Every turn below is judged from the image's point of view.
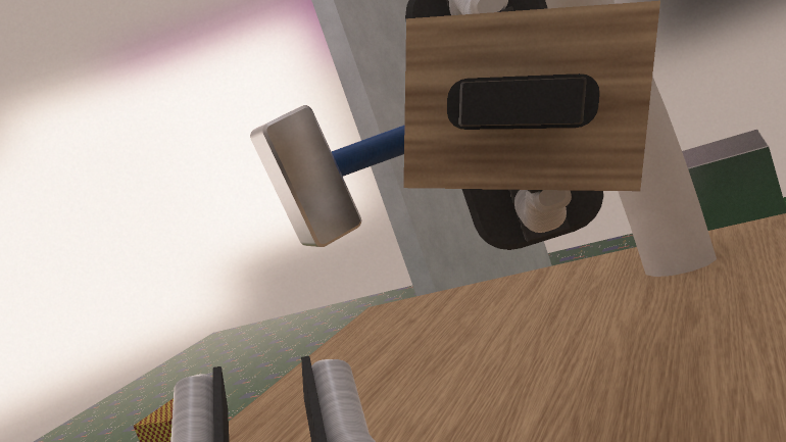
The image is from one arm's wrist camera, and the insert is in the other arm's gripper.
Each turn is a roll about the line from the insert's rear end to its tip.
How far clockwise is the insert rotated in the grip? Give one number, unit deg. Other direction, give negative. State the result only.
20.2
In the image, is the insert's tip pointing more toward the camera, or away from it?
Toward
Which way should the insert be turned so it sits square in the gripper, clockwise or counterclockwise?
Counterclockwise
